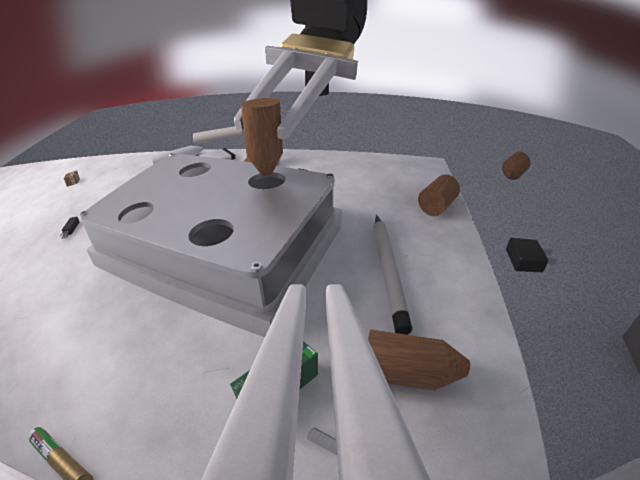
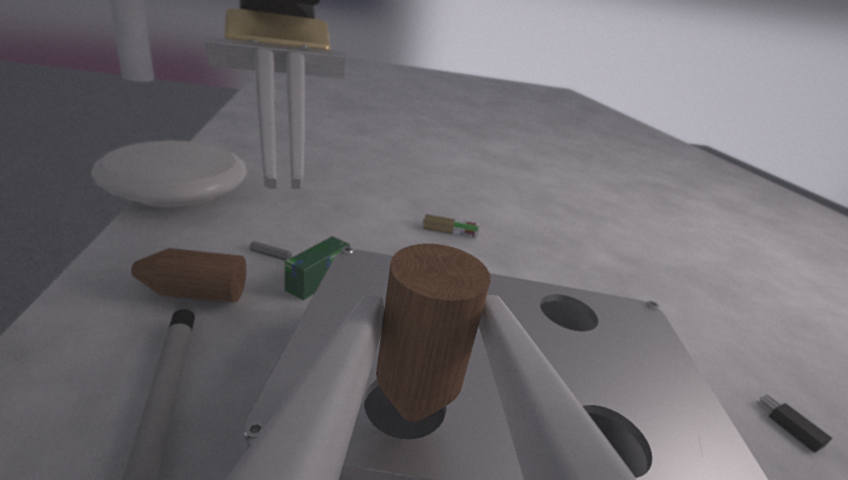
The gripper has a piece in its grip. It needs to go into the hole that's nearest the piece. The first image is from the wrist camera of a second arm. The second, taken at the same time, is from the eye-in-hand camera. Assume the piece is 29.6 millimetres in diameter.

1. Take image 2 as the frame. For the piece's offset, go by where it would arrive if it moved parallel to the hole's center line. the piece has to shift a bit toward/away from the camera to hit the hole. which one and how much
away, 5.5 mm
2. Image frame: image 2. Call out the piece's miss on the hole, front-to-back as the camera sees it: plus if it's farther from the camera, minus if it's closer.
-5.5 mm
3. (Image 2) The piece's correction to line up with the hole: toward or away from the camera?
Away
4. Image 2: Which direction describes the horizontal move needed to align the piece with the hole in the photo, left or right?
Left
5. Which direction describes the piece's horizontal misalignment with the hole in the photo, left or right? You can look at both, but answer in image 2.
Right
